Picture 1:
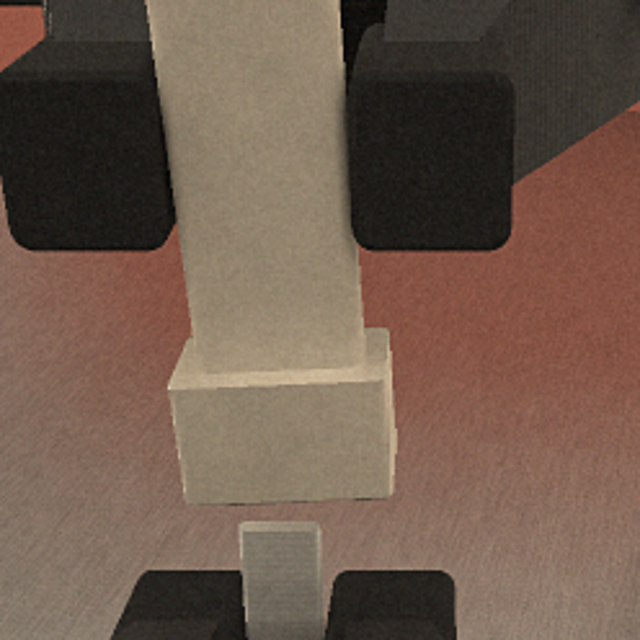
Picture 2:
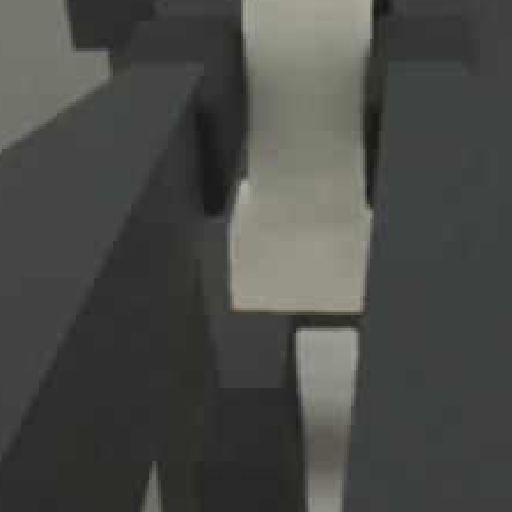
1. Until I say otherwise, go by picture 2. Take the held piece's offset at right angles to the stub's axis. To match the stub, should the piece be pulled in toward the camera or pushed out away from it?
Pulled in

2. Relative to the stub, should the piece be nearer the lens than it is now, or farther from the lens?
Nearer

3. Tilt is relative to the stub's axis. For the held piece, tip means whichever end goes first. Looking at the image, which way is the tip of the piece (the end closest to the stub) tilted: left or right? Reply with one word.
left

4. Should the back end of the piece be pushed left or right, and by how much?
Left, 3°

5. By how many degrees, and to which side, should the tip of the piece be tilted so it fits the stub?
3° to the right

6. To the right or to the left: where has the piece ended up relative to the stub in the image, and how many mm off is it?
To the left, 1.3 mm
